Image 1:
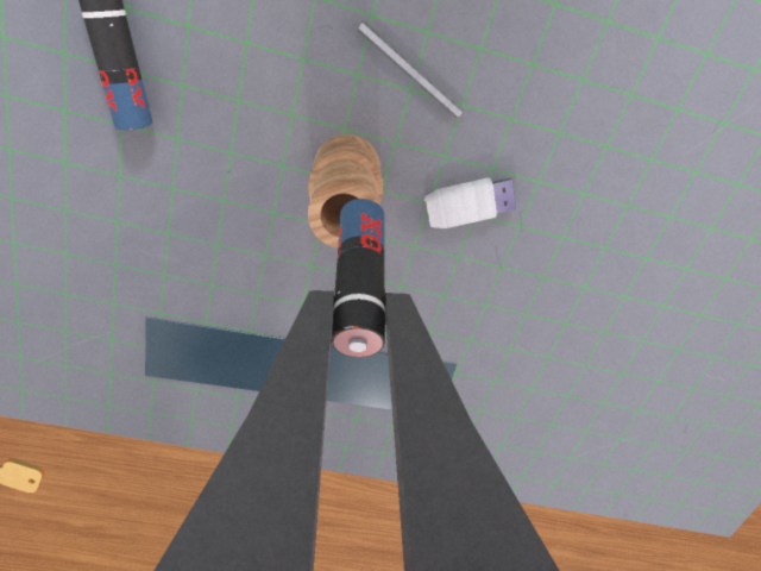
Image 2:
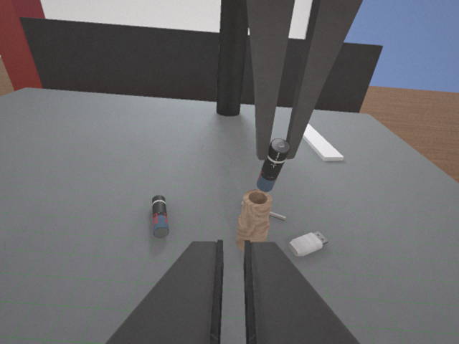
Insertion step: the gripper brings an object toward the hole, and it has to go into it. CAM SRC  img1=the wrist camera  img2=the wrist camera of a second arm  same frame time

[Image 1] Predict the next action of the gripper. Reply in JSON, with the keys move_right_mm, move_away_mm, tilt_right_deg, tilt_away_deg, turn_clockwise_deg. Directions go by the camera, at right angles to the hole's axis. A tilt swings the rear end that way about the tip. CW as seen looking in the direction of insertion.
{"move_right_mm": -6.1, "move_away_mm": 4.6, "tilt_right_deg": 1, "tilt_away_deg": -20, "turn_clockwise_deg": 0}
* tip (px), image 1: [362, 214]
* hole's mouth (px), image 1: [344, 216]
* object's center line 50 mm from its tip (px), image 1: [358, 343]
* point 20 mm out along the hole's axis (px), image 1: [342, 240]
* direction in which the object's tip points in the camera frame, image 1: [0.00, -0.76, 0.65]
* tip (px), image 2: [264, 185]
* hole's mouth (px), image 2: [257, 197]
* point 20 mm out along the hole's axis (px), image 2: [261, 178]
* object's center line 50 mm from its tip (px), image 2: [280, 145]
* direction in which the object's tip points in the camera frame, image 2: [-0.11, 0.60, 0.79]
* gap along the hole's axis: 9.7 mm
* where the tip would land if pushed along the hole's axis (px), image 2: [263, 194]
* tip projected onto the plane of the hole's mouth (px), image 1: [362, 204]

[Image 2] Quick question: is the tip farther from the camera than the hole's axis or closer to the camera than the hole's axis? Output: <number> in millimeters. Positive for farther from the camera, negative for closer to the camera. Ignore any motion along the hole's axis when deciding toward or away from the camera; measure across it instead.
6.6
